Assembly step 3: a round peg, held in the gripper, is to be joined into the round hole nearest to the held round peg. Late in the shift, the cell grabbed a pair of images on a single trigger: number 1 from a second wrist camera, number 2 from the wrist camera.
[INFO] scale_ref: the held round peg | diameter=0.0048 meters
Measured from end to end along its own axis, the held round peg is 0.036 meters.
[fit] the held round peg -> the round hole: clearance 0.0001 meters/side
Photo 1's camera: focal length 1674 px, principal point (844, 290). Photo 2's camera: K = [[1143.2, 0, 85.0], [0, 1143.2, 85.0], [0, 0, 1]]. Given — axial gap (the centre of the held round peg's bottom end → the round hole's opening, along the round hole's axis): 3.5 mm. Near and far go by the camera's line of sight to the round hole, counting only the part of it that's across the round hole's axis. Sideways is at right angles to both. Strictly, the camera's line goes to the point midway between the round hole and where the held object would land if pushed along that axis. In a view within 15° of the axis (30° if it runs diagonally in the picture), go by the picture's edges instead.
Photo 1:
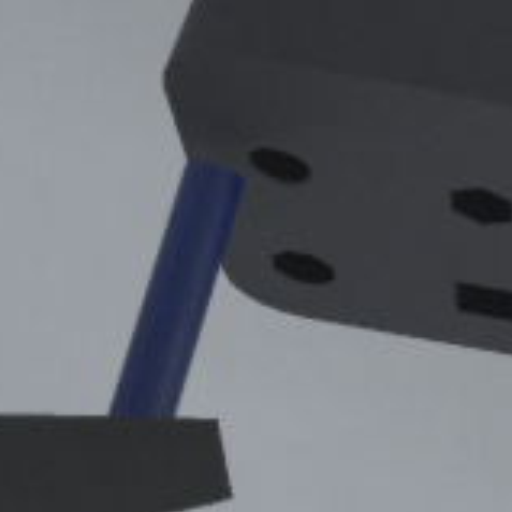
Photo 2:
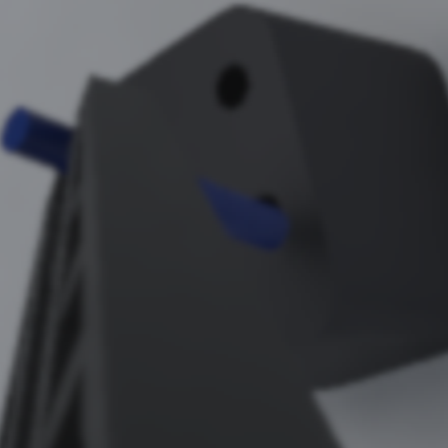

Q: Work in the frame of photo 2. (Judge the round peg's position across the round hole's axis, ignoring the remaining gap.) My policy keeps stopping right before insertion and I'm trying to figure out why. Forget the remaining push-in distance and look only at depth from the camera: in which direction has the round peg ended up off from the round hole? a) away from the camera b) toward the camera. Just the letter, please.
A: b

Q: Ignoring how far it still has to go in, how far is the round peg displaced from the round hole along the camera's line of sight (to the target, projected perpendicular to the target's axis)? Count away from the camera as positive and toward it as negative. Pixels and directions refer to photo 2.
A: -4.7 mm

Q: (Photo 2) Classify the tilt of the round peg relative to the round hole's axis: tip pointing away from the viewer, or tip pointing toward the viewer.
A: Toward

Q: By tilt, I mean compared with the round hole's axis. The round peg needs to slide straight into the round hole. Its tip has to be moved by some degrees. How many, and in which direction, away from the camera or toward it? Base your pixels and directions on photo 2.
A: 4 degrees, away from the camera.

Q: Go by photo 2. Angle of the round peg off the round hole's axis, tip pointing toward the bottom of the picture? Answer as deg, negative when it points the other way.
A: +12
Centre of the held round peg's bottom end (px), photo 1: (215, 173)
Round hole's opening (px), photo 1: (279, 168)
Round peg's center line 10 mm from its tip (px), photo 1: (180, 288)
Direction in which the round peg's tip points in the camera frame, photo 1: [0.17, -0.94, 0.29]
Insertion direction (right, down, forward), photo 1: [0.12, -0.86, 0.50]
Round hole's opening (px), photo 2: (263, 216)
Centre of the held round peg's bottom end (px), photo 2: (272, 230)
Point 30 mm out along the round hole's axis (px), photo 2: (64, 198)
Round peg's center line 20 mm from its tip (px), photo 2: (138, 177)
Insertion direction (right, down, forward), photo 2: [0.78, 0.13, 0.61]
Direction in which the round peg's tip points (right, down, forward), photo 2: [0.79, 0.34, 0.52]
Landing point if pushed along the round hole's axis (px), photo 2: (293, 231)
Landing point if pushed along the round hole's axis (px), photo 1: (228, 138)

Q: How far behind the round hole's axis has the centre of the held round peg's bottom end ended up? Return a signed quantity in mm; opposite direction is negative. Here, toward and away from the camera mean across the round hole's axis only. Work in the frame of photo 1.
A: -1.9

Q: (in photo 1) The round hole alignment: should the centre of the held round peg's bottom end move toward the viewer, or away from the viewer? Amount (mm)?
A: 1.9 mm away

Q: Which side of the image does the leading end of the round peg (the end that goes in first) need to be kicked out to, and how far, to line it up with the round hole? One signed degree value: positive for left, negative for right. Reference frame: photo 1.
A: -3°

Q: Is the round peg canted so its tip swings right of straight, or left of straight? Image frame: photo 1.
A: Left
